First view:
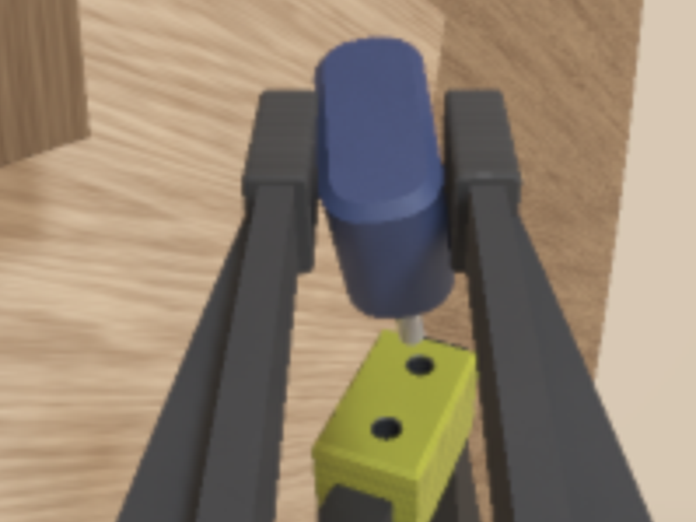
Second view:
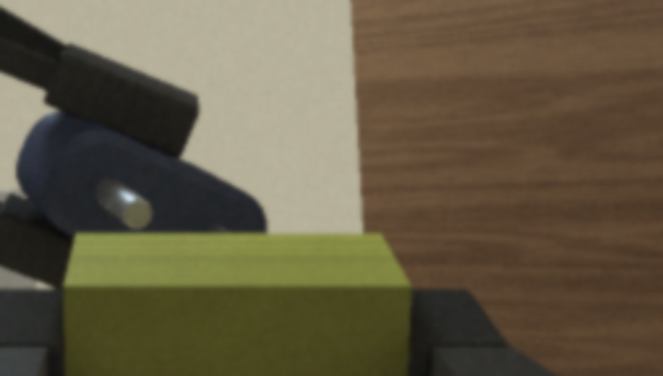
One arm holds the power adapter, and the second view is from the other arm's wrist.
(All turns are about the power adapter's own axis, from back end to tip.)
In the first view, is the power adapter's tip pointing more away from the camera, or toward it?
away
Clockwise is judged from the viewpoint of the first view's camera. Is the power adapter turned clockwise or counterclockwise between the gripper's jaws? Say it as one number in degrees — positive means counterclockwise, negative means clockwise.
4
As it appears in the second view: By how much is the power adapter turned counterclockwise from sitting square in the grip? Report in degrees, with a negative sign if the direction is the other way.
-4
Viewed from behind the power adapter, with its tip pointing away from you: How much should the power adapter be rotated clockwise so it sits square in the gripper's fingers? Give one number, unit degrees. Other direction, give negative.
4
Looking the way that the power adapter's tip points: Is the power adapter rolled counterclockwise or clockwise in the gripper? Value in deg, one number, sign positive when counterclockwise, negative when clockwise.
4
